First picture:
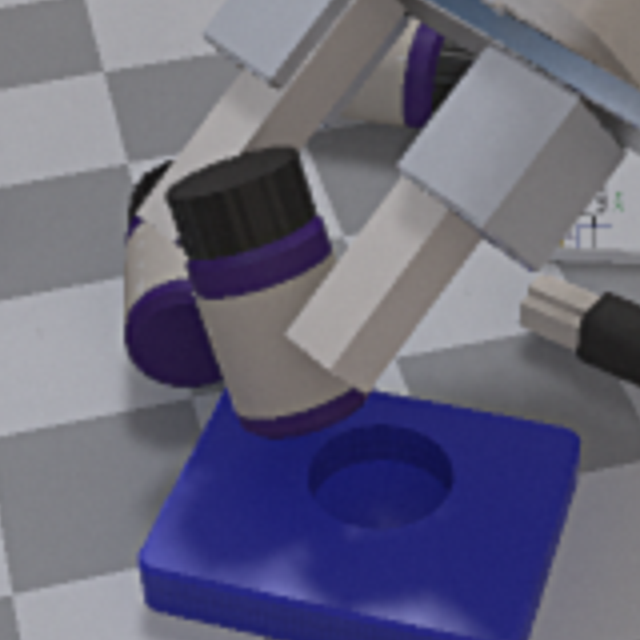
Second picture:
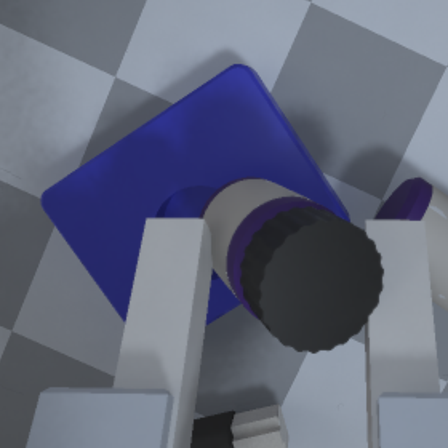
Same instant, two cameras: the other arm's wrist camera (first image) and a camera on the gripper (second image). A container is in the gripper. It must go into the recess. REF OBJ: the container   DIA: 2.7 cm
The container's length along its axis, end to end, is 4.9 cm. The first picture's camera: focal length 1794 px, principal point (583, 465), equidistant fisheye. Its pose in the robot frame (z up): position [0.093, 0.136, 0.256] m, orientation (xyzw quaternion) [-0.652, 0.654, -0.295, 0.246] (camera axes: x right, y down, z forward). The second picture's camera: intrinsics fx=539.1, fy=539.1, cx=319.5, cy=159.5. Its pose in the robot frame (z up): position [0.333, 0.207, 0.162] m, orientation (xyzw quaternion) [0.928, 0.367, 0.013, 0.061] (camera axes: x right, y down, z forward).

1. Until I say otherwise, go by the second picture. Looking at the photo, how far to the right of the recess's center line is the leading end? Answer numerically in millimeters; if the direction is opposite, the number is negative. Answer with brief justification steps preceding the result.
Leading end at (246, 225), recess at (201, 233)
Gap along the axis ≈ 9.8 mm
Pushed straight in, it lands at (251, 217)
Its miss has a component of 50.4 px to the right
Scale that way ≈ 3.48 px/mm
Offset = 50.4 / 3.48 = 14.5 mm
Answer: 14.5
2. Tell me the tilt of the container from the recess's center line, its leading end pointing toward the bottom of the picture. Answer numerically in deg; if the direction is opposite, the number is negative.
-1
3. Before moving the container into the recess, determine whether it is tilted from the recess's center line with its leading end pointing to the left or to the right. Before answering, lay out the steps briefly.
Leading end at (246, 225)
30 mm back along its center line: (287, 257)
If it were straight, that would be at (223, 260)
The difference has a component of 61.5 px to the right
At about 4.64 px/mm, that's 61.5 / 4.64 = 13.3 mm
Its back end leans asin(13.3 / 30) = 26° that way, so its leading end points to the left
Answer: Left
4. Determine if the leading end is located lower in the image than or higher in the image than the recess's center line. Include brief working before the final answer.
Leading end at (246, 225), recess at (201, 233)
Gap along the axis ≈ 9.8 mm
Pushed straight in, it lands at (251, 217)
Its miss has a component of 16.9 px toward the top of the picture
Scale that way ≈ 3.41 px/mm
Offset = 16.9 / 3.41 = 5.0 mm
Answer: Higher
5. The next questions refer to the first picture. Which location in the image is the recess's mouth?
(380, 475)
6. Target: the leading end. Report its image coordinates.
(310, 410)
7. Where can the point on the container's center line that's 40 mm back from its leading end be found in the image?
(245, 217)
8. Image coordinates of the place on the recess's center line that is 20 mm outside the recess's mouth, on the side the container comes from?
(378, 398)
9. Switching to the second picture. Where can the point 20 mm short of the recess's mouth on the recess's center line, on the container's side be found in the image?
(182, 254)
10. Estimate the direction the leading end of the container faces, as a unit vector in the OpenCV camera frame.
[-0.42, -0.12, 0.90]
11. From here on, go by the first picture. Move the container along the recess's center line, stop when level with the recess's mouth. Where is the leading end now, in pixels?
(313, 447)
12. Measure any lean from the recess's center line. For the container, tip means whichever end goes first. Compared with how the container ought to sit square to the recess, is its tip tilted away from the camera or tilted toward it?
Toward it
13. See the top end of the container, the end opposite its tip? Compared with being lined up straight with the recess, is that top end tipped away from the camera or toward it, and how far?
Away from the camera, 22 degrees.
